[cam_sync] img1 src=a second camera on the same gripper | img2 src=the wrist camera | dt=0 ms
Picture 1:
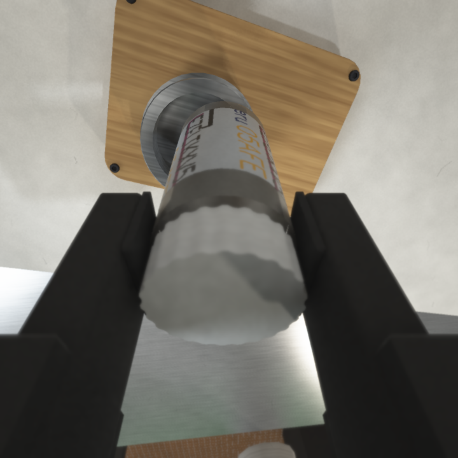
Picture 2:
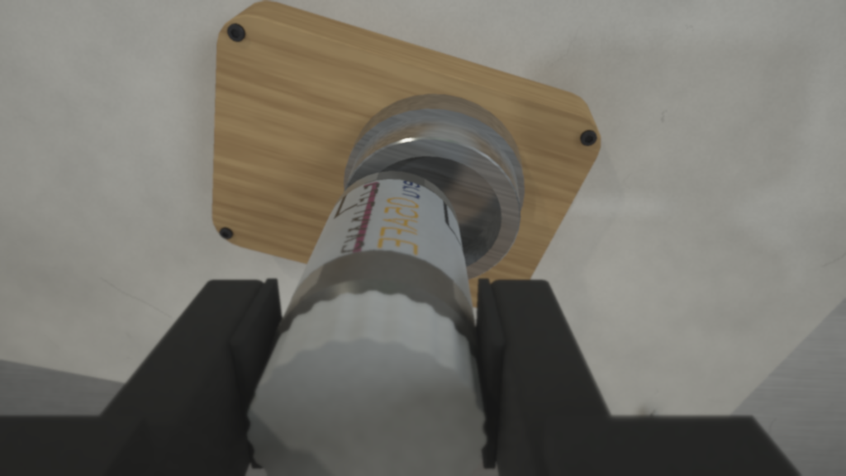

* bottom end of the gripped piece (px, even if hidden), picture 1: [223, 144]
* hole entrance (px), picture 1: [200, 144]
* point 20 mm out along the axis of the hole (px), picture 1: [200, 156]
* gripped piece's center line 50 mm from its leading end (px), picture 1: [223, 227]
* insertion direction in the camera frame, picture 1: [-0.08, -0.47, 0.88]
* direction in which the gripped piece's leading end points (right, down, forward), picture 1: [0.00, -0.67, 0.74]
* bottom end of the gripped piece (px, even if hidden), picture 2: [394, 231]
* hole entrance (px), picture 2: [429, 219]
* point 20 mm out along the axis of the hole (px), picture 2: [424, 266]
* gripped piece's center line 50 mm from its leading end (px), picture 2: [380, 337]
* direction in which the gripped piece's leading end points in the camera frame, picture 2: [0.00, -0.40, 0.92]
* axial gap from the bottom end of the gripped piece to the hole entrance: 4.9 mm
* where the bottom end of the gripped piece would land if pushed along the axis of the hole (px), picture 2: [396, 220]
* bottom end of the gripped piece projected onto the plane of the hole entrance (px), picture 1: [222, 142]
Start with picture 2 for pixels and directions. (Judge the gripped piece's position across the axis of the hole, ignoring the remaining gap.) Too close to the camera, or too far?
Too far.
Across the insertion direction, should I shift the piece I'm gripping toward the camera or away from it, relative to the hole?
I should shift it toward the camera.
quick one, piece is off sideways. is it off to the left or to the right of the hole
to the left
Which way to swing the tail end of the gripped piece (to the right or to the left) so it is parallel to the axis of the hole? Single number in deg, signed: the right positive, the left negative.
-2.4
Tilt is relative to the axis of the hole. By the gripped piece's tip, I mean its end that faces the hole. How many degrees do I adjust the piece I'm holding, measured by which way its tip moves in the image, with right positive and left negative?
2.4°
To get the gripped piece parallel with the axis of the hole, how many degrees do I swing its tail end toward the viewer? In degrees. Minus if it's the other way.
-14.3
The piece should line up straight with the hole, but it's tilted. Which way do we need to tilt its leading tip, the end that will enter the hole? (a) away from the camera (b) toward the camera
b
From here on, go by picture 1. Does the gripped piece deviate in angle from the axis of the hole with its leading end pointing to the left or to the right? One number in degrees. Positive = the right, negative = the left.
4.5
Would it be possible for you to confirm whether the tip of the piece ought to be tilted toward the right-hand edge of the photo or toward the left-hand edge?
It ought to be tilted toward the left-hand edge.
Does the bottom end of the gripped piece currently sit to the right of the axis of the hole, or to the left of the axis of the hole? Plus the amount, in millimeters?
right, 9.2 mm
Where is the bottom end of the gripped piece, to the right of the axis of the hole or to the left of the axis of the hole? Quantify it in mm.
right, 9.2 mm
